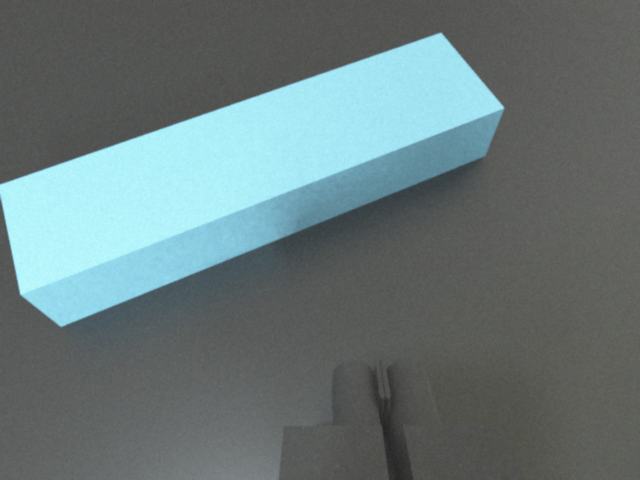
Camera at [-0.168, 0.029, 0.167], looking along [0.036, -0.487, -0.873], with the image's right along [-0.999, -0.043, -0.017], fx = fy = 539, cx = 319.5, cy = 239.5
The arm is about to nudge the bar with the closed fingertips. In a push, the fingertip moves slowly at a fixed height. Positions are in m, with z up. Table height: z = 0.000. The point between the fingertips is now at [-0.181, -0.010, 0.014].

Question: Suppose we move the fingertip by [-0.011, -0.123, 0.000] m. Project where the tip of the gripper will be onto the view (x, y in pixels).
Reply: [402, 73]

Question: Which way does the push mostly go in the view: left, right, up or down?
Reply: up

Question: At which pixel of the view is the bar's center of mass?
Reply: [264, 169]

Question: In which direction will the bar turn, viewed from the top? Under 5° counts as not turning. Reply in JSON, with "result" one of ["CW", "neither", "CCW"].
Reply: {"result": "CCW"}
